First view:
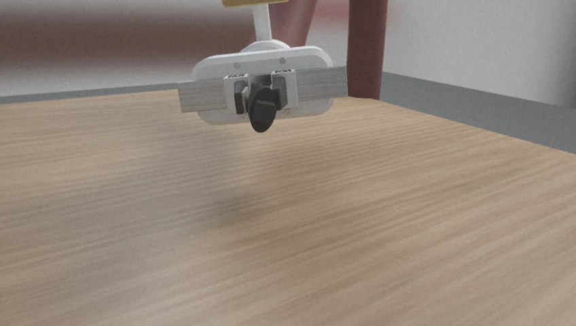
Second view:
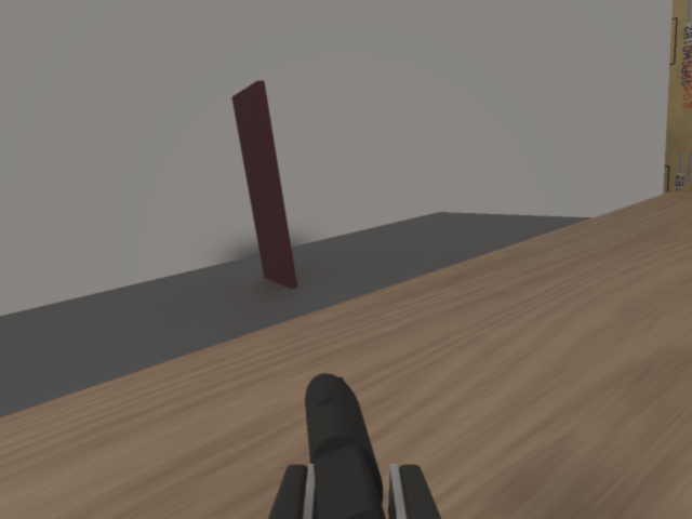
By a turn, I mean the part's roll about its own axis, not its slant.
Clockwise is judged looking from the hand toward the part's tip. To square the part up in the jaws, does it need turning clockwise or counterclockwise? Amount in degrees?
clockwise, 18°
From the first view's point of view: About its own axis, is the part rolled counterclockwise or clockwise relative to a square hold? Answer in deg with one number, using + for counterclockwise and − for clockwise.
-18
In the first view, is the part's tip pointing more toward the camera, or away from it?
toward
